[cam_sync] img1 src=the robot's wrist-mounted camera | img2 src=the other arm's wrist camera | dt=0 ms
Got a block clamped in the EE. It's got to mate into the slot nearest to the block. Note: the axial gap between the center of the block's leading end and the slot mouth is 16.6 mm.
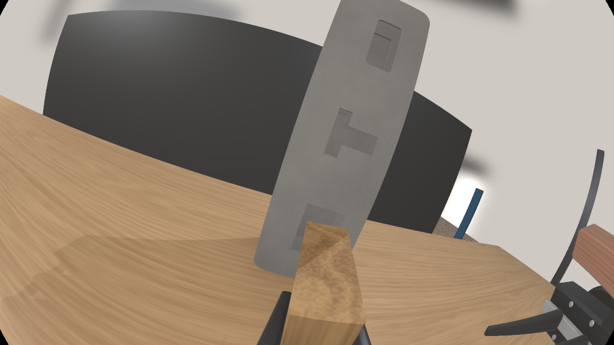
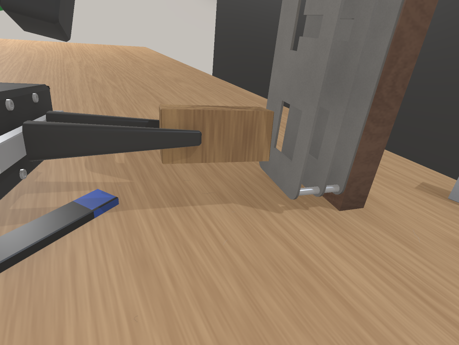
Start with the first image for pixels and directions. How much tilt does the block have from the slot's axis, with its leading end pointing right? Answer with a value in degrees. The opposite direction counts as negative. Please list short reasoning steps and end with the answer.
Leading end at (321, 248)
50 mm back along its center line: (318, 313)
If it were straight, that would be at (327, 314)
The difference has a component of 8.6 px left
At about 2.7 px/mm, that's 8.6 / 2.7 = 3.2 mm
Its rear end leans asin(3.2 / 50) = 4° that way, so its leading end points right
Answer: 4
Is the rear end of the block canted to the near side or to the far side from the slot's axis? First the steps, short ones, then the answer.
If it were straight, the block would be seen about 32° from end-on
It's seen about 30° from end-on
Its rear end leans 32 - 30 = 2° to the near side, so its leading end points to the far side
Answer: near side
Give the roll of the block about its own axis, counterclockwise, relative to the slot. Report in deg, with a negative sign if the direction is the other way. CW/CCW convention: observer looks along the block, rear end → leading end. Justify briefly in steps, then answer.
Across its leading end, its midline runs from (303, 244) to (339, 251)
Matched to the slot, that would run from (303, 242) to (338, 253)
So it's rolled about 8° counterclockwise
Answer: 8
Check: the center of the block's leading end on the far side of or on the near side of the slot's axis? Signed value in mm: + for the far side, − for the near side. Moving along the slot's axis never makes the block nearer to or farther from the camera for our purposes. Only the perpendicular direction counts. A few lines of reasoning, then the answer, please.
The first image: leading end at (321, 248), slot at (318, 233)
The second image: leading end at (265, 133), slot at (286, 131)
Let g be the gap along the axis, d the offset away from the first image's camera, and s the offset to the right in the first image
s ≈ 1.2 mm
In the first image it looks 8.7 mm out along the axis: 0.47 g + 0.88 d - 0.01 s = 8.7
In the second image it looks 13.7 mm out along the axis: 0.86 g - 0.04 d - 0.5 s = 13.7
Solving: g = 16.7 mm, d = 1.0 mm
Answer: 1.0
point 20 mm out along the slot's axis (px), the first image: (319, 249)
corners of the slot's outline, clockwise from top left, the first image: (307, 203), (347, 215), (327, 259), (290, 249)
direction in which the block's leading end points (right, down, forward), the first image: [0.08, -0.18, 0.98]
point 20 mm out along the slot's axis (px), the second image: (259, 131)
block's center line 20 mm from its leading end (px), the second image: (235, 133)
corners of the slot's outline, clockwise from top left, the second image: (282, 100), (302, 110), (291, 162), (273, 147)
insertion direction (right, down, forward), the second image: [0.94, -0.07, 0.32]
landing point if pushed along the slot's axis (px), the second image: (287, 132)
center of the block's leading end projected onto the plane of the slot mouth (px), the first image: (320, 234)
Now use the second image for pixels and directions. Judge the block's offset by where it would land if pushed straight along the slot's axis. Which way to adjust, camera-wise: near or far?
Far.
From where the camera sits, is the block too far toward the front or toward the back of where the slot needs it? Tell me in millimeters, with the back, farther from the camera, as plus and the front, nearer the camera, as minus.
-1.3 mm
